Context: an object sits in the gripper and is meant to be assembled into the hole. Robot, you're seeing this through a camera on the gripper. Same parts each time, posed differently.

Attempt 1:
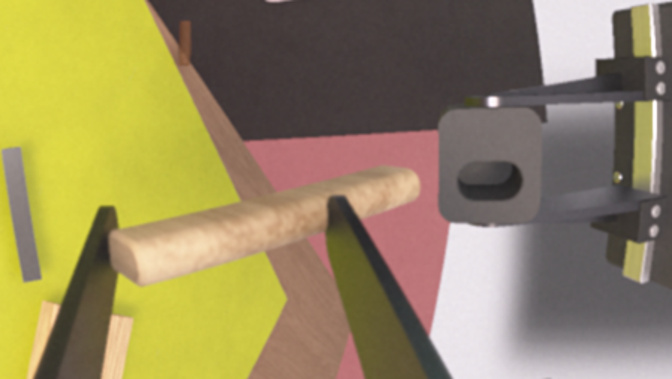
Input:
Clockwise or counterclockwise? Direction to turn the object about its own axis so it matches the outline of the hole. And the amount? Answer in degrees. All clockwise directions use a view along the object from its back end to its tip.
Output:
0 degrees
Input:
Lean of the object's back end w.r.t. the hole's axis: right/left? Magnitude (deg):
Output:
33 degrees left
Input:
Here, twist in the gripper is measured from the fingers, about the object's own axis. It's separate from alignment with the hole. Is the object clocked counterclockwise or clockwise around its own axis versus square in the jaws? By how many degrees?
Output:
4 degrees counterclockwise
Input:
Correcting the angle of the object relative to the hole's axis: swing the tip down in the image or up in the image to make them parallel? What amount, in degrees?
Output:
4 degrees down
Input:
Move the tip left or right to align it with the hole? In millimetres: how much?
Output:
31.1 mm right
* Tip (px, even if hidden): [397, 182]

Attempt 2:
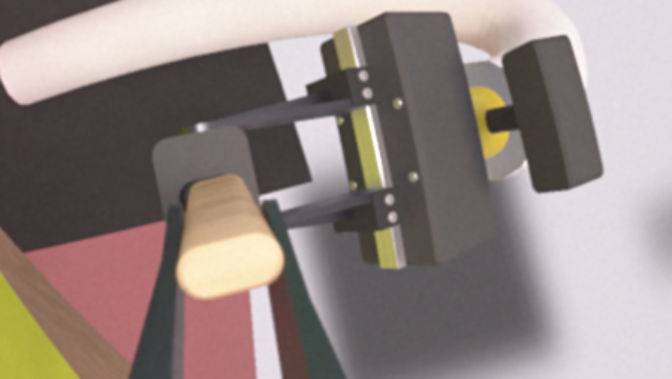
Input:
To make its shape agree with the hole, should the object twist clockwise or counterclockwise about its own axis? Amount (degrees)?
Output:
2 degrees clockwise
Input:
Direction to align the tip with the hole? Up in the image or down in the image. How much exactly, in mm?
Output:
1.5 mm down
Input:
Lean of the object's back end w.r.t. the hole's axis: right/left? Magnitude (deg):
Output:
1 degree right
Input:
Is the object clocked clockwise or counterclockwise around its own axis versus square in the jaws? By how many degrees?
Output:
12 degrees counterclockwise
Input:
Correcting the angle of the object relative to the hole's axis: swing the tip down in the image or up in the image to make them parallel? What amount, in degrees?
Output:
7 degrees down
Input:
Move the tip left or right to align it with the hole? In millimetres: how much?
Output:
2.7 mm left
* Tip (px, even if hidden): [217, 192]
